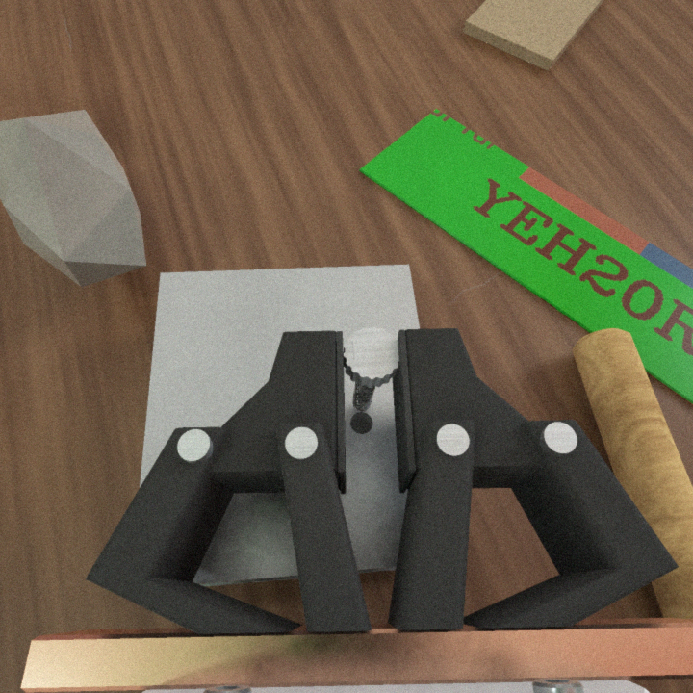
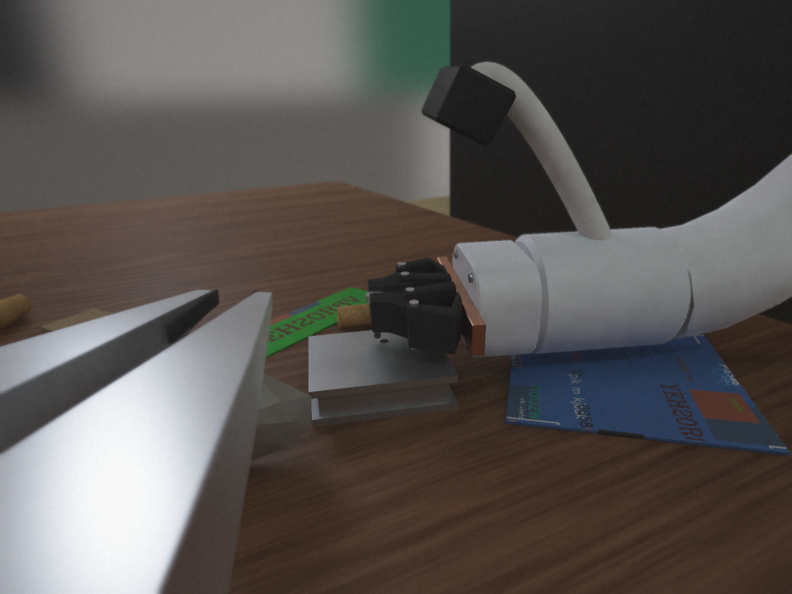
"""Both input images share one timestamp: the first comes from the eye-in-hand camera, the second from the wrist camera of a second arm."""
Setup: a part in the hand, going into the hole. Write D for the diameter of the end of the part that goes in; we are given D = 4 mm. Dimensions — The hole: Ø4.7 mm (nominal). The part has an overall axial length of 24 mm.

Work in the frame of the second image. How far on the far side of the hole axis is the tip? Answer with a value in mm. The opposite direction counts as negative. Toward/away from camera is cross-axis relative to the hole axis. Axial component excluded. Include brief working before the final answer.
The second image: tip at [377, 337], hole at [384, 341]
The first image: tip at [361, 402], hole at [361, 422]
Let g be the gap along the axis, d the offset away from the second image's camera, and s the offset to the right in the second image
s ≈ -3.6 mm
In the second image it looks 2.1 mm out along the axis: 0.9 g + 0.43 d = 2.1
In the first image it looks -1.2 mm across the axis (right is positive): 0.97 d + 0.24 s = -1.2
Solving: g = 2.5 mm, d = -0.3 mm
Answer: -0.3
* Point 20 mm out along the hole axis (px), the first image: [371, 387]
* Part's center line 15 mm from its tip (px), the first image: [367, 374]
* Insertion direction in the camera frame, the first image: [-0.06, 0.45, 0.89]
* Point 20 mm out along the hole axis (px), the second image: [382, 305]
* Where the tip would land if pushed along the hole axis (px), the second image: [377, 341]
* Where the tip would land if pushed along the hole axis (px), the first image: [360, 406]
